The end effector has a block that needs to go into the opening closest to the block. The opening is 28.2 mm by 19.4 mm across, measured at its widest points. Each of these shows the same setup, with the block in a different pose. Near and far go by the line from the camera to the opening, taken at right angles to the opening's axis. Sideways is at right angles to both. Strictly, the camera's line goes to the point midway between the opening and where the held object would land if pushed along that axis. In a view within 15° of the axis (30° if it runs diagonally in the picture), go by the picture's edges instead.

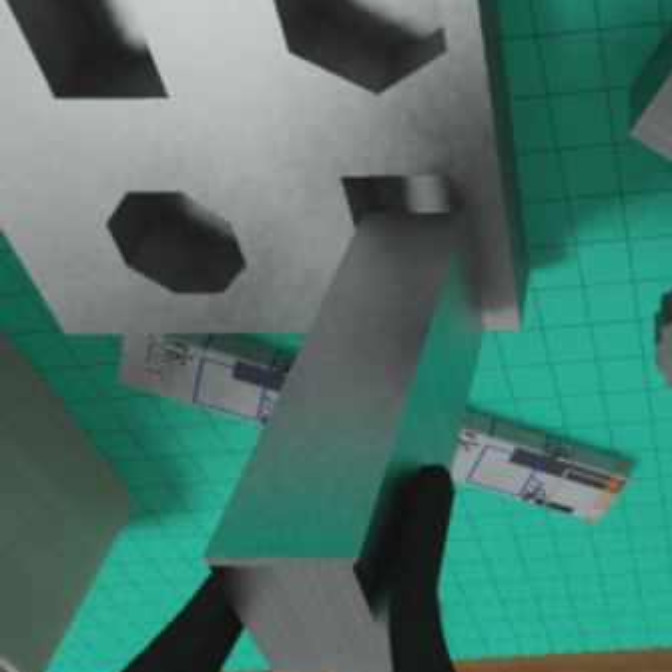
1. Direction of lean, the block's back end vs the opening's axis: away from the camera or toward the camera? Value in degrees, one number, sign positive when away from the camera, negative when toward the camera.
1

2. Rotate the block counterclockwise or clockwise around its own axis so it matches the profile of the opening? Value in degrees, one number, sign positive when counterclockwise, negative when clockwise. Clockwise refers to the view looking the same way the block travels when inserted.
0
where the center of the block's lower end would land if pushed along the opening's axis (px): (431, 261)

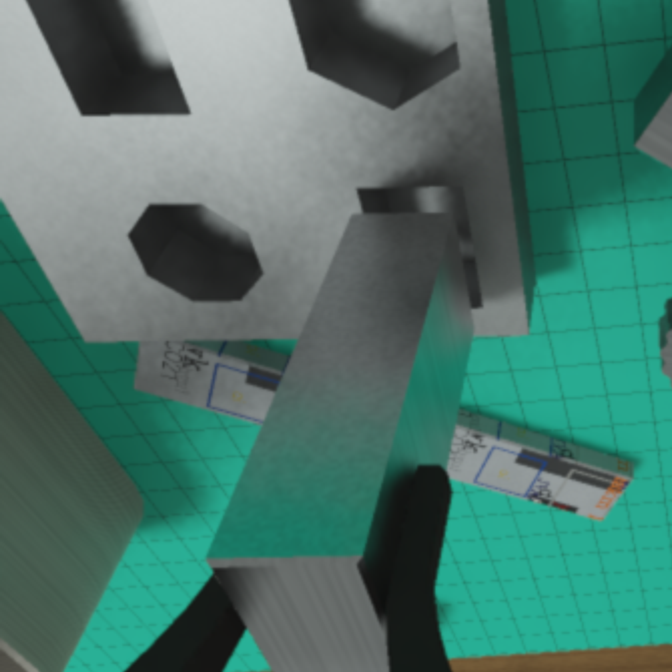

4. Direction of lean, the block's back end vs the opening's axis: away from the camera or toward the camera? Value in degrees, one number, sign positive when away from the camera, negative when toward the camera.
0

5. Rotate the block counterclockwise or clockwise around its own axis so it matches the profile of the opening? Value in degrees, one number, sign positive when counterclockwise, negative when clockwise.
0
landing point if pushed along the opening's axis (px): (423, 251)

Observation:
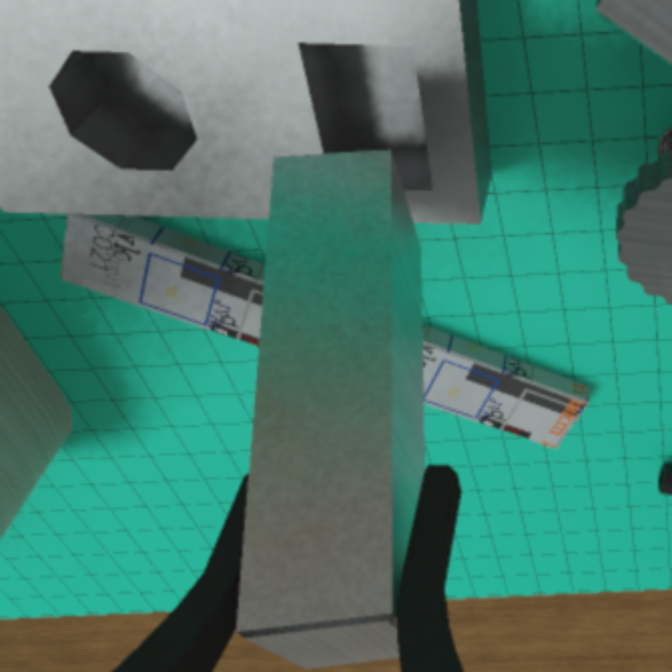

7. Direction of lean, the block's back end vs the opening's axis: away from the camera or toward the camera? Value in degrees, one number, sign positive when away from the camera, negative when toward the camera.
14

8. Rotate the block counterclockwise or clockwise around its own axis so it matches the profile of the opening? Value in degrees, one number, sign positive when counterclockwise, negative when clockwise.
-1
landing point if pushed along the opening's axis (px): (376, 150)

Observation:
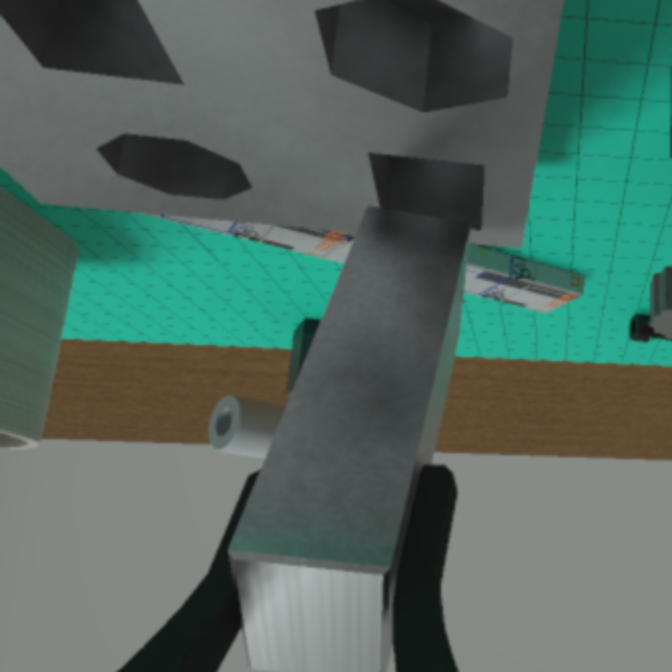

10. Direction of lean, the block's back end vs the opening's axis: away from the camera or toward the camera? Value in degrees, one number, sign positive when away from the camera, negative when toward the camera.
-32

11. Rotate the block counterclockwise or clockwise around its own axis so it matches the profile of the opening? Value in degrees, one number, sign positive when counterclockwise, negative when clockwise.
1
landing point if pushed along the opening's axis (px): (423, 205)

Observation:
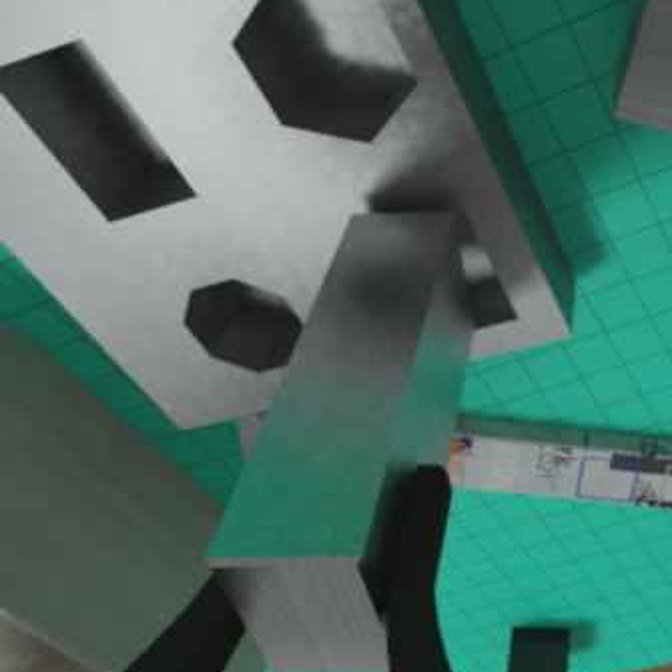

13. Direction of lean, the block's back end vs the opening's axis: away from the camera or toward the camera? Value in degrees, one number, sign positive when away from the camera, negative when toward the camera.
1

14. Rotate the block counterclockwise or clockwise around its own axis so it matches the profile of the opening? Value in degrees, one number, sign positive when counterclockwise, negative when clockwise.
16
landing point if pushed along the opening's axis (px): (420, 262)

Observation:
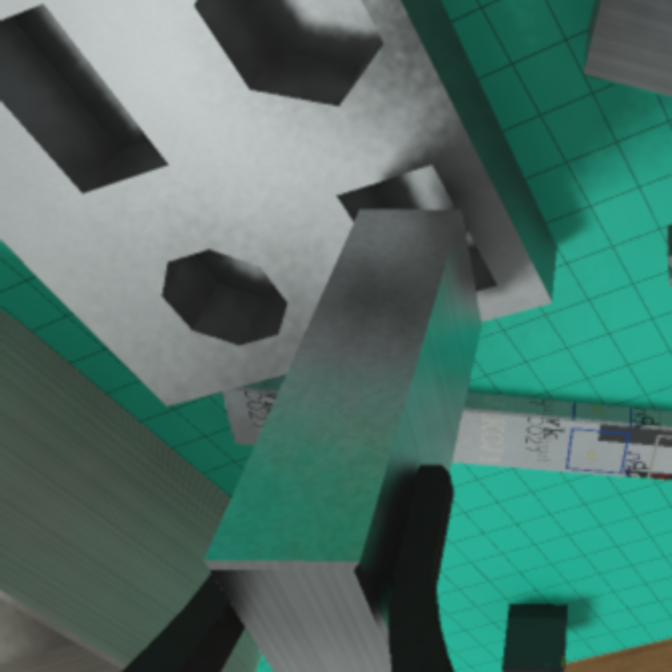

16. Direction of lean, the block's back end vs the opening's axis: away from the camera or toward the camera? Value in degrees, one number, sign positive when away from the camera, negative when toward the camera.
1

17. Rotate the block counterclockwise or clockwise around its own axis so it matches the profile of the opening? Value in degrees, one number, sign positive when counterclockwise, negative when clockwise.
17
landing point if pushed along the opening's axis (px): (430, 248)
